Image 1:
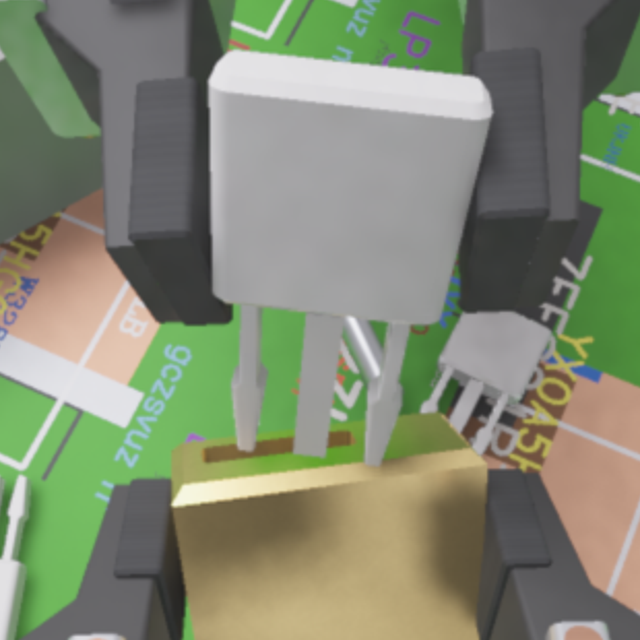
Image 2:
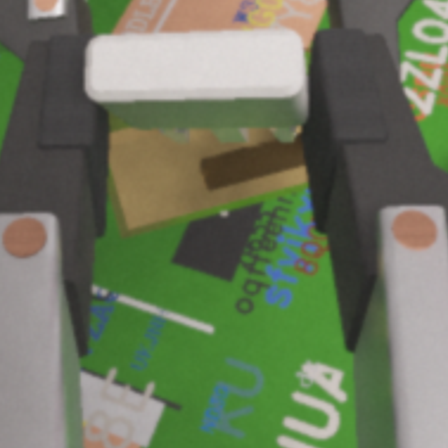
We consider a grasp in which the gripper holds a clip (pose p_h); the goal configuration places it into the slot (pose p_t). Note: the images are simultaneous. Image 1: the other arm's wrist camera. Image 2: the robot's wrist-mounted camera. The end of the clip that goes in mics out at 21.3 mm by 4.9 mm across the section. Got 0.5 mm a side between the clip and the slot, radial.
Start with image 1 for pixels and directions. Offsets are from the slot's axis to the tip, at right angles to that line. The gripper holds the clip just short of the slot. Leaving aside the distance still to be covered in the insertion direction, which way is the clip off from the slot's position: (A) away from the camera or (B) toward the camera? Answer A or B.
B
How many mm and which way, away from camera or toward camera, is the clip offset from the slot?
6 mm toward the camera.
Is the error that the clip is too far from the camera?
No
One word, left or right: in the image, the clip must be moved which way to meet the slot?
left
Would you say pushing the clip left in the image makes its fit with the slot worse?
No
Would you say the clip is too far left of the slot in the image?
No
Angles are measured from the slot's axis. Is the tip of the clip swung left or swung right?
It's swung left.
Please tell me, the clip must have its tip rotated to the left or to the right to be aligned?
To the right.
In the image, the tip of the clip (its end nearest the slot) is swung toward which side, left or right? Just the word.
left
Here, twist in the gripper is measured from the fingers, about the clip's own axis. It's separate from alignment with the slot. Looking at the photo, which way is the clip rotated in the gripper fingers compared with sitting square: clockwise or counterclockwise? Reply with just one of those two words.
clockwise
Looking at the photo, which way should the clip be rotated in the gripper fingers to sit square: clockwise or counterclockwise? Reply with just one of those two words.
counterclockwise
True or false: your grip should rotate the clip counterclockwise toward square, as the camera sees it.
True
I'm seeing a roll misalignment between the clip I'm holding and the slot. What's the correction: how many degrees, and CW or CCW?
14.2° CCW
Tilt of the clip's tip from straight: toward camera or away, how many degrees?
Away, 21.5°
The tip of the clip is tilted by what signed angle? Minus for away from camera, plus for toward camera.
-21.5°
